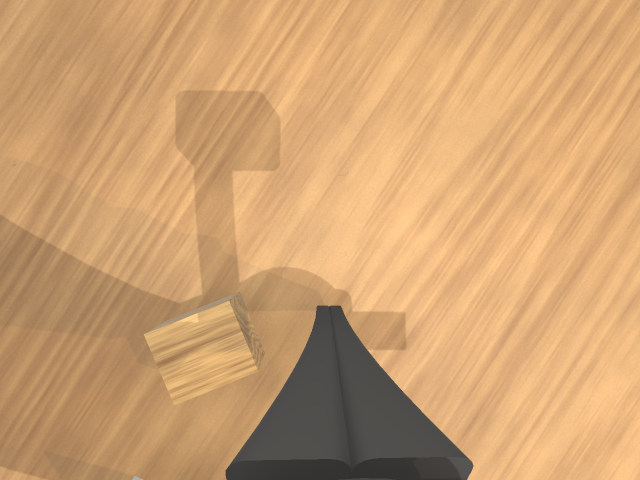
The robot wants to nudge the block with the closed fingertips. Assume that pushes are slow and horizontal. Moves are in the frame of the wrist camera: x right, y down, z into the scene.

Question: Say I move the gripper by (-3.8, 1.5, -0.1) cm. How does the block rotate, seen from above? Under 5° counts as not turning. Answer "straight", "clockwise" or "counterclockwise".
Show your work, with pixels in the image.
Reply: The push goes from (328, 310) to (247, 344).
In the image, it goes mostly left.
The center of mass is at (209, 344). Projected to the push's height, it's at (212, 341).
The push's line passes below the center of mass.
Pushing left, below the center of mass, turns it clockwise.
Answer: clockwise

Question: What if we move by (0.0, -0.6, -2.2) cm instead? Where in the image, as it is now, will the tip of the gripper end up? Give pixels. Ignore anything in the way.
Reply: (330, 312)

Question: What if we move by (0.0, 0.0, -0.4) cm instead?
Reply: (328, 313)

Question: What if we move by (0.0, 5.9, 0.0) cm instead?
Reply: (328, 435)

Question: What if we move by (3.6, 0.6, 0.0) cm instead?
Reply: (405, 324)
